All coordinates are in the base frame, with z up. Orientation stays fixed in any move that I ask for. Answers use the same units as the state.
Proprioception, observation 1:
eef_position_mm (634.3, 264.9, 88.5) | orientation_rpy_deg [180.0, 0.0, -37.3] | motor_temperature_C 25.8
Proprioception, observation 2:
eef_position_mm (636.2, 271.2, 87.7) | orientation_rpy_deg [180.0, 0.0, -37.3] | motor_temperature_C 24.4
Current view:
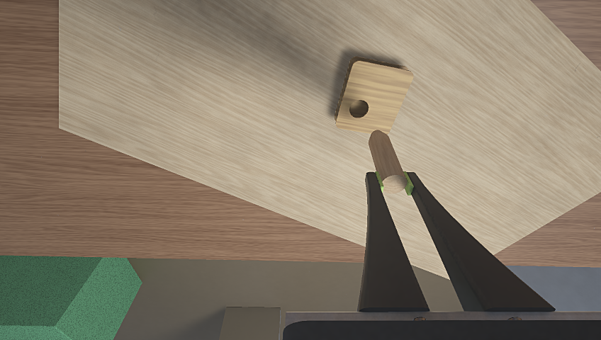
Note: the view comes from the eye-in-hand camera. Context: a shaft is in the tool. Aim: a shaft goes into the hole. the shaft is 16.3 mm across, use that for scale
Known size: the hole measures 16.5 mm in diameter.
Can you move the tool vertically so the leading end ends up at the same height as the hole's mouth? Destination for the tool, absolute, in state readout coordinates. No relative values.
(636.2, 271.2, 62.7)
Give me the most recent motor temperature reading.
24.4 C
